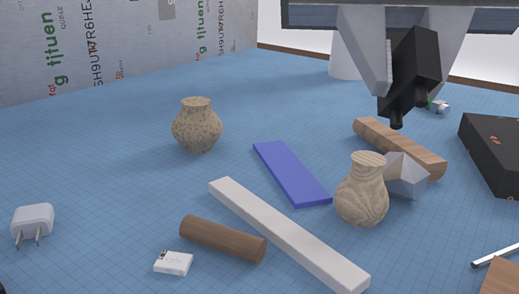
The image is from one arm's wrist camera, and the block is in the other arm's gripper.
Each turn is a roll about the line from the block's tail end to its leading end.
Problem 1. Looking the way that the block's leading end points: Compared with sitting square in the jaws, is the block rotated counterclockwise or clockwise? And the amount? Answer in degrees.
Counterclockwise, 17°
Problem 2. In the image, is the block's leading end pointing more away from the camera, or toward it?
Toward
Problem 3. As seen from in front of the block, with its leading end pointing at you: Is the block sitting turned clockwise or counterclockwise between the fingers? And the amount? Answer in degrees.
Clockwise, 17°
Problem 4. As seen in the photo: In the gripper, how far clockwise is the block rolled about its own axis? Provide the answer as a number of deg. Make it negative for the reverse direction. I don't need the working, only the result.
17
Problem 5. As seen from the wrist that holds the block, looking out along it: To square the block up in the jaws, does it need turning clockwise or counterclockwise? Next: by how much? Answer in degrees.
Clockwise, 17°
